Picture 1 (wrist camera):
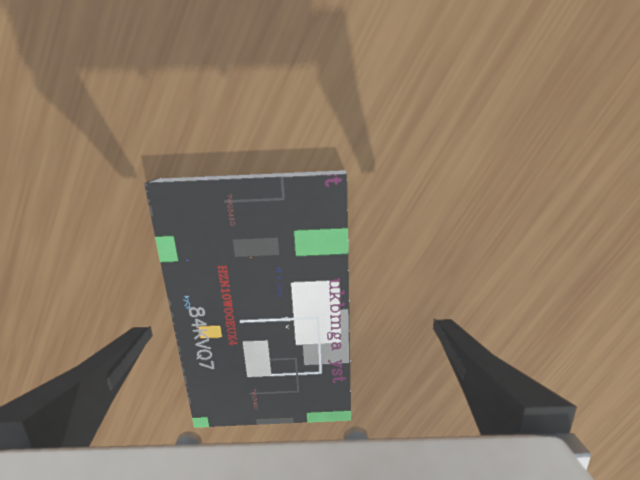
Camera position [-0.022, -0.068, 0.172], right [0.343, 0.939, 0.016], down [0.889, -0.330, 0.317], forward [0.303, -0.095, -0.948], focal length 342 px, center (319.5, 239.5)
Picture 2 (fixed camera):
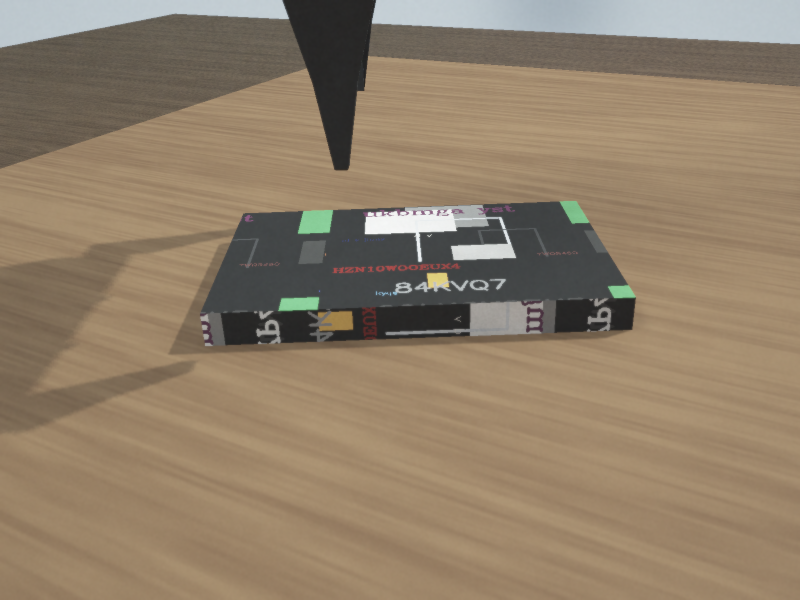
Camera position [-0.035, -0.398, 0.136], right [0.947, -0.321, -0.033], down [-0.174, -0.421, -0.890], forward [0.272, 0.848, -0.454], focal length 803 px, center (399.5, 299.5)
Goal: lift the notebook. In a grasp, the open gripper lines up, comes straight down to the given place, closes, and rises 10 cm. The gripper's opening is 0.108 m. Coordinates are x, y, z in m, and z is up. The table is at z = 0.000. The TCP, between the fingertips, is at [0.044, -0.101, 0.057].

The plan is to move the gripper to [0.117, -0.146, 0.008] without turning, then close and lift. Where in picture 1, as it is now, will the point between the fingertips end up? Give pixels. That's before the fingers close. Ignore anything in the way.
[272, 403]

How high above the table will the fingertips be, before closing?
0.008 m

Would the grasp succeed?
Yes

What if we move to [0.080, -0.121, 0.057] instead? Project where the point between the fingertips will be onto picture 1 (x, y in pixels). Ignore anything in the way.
[281, 410]

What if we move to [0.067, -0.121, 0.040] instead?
[273, 360]

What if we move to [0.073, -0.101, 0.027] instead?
[318, 340]

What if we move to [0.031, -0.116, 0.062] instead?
[243, 318]

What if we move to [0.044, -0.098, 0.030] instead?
[303, 291]

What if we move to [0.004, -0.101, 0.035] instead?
[260, 217]

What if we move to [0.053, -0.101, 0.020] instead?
[304, 300]

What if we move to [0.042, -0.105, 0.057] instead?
[281, 325]
